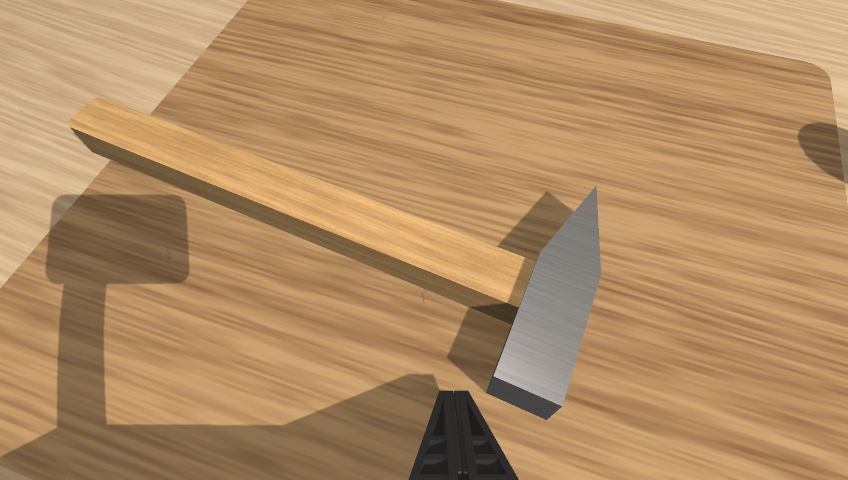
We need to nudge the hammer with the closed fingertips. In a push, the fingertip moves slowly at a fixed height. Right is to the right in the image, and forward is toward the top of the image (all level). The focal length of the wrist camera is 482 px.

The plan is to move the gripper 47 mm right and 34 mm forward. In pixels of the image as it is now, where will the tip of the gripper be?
(573, 315)

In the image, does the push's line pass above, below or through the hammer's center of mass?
Below it

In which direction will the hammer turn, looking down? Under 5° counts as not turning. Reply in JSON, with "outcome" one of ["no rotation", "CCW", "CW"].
{"outcome": "CCW"}
